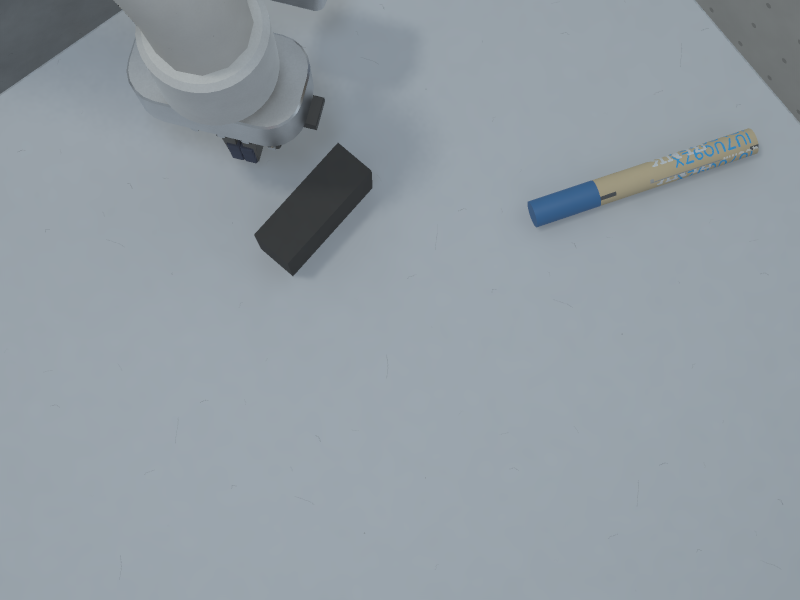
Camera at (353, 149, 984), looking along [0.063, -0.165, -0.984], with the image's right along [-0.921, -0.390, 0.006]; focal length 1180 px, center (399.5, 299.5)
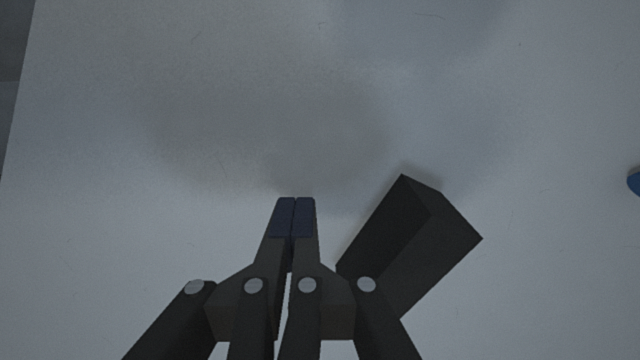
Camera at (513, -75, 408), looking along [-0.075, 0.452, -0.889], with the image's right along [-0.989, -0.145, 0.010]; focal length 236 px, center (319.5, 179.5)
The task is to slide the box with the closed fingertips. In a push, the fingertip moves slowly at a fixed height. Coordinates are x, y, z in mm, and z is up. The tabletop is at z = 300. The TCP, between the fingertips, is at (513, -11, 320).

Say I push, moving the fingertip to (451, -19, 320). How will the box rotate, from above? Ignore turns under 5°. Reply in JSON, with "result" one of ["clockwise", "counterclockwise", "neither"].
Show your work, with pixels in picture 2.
The push goes from (296, 214) to (433, 215).
In picture 2, it goes mostly right.
The center of mass is at (392, 254).
The push's line passes above the center of mass.
Pushing right, above the center of mass, turns it clockwise.
Answer: {"result": "clockwise"}

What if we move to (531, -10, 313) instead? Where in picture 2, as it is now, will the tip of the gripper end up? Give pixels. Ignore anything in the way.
(260, 203)

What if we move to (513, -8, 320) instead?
(296, 220)

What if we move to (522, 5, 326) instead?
(272, 247)

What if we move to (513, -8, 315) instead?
(297, 213)
